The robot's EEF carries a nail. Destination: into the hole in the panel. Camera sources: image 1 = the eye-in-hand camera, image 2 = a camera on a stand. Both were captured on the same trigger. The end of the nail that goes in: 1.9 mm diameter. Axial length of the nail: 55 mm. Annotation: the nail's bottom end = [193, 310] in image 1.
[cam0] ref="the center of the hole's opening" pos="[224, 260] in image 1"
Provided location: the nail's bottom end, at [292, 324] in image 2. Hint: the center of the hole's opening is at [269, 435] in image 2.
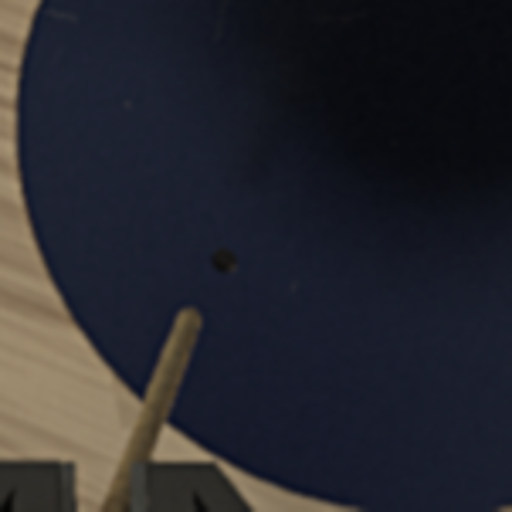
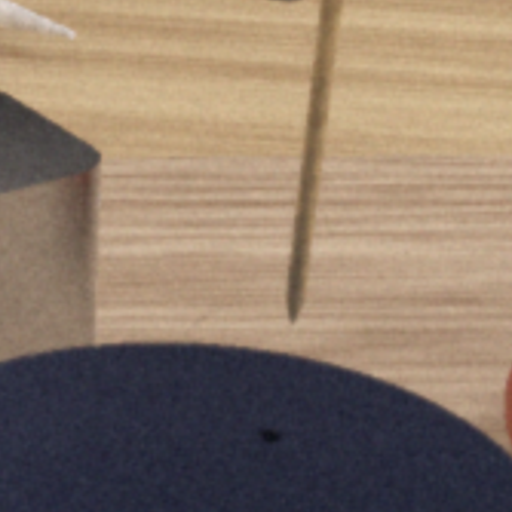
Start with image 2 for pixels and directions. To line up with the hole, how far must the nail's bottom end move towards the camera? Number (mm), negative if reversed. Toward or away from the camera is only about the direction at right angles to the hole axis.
-1.2
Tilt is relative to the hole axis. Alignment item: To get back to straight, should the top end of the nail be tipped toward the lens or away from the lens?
The top end should be tipped 10° away from the lens.
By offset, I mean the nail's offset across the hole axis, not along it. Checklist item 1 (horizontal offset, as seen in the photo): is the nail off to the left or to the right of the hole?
Right
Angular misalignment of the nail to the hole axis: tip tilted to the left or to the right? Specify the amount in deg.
left, 2°
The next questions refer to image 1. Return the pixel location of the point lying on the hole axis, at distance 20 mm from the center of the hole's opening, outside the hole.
[184, 374]
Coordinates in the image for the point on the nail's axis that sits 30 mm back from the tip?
[135, 460]
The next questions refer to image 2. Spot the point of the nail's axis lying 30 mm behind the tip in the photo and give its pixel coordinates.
[326, 46]
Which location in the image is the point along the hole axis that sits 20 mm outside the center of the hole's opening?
[283, 247]
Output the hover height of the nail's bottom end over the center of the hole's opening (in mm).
12.8 mm
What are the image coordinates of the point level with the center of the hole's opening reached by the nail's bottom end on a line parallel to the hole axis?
[282, 443]
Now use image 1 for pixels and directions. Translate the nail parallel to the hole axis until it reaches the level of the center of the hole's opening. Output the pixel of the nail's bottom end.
[218, 243]
